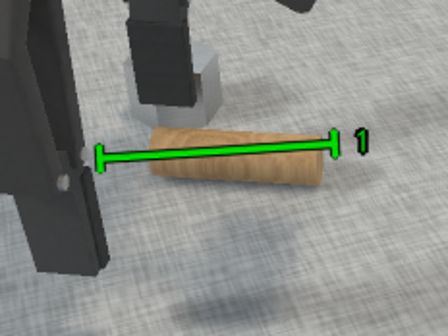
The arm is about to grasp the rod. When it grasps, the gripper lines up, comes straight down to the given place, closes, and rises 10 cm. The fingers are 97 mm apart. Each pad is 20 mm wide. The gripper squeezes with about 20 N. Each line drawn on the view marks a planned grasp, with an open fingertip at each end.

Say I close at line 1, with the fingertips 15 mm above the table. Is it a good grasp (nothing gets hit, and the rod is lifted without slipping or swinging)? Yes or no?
Yes
